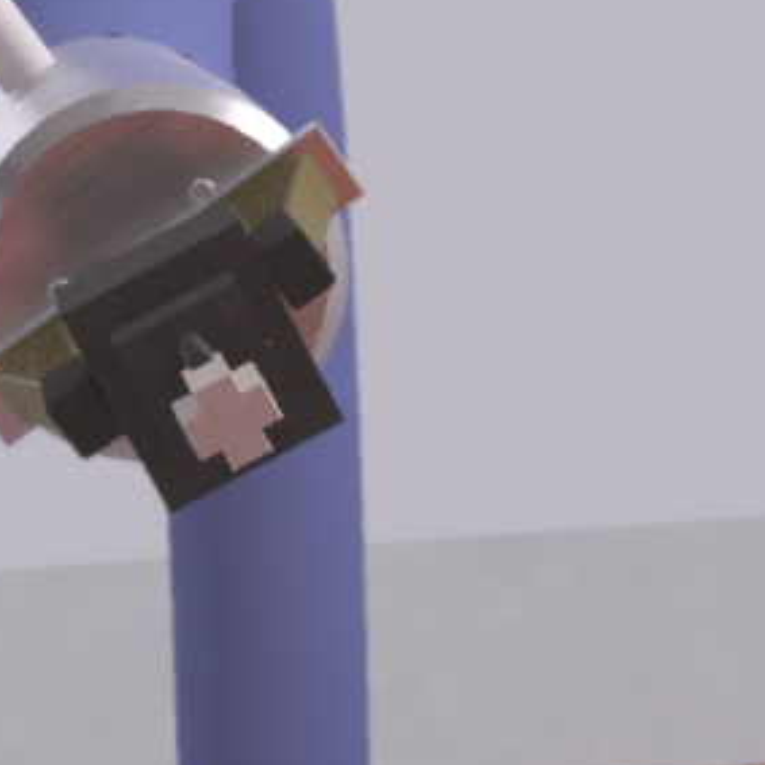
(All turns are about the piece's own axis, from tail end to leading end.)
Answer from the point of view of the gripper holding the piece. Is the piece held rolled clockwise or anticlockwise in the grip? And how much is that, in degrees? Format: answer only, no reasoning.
8 deg anticlockwise

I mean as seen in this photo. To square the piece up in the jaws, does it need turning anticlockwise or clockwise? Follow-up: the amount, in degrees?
8 deg anticlockwise
